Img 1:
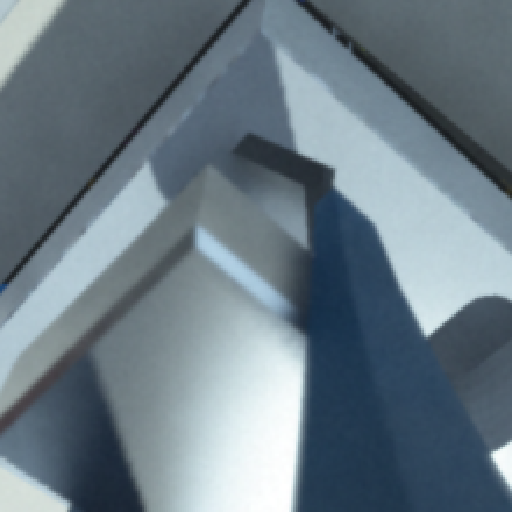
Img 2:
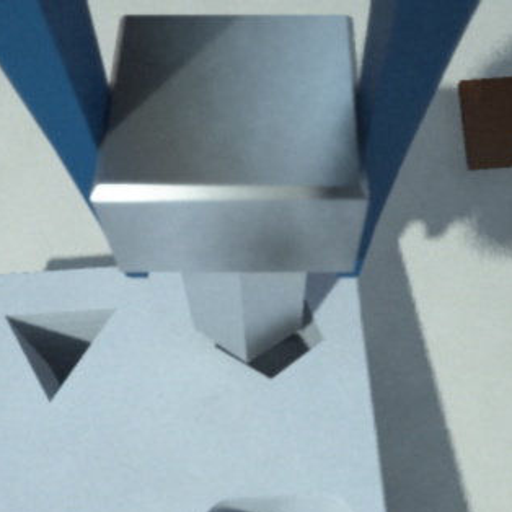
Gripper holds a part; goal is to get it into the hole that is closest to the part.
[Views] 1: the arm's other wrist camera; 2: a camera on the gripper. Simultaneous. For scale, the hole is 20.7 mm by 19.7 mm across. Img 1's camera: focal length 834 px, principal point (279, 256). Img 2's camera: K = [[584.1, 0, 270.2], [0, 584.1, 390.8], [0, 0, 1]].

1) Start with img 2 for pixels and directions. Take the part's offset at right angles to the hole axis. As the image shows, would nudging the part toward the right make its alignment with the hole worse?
No

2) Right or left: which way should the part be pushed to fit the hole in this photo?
It should be pushed to the right.

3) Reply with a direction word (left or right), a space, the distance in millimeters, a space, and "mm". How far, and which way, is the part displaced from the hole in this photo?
left 3.5 mm

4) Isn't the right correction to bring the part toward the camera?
Yes

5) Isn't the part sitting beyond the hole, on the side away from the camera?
Yes

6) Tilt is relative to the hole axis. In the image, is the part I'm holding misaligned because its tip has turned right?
No

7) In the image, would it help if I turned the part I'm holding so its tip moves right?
Yes

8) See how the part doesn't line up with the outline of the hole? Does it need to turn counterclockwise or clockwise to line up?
counterclockwise

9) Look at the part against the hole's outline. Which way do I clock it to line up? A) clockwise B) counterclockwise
B
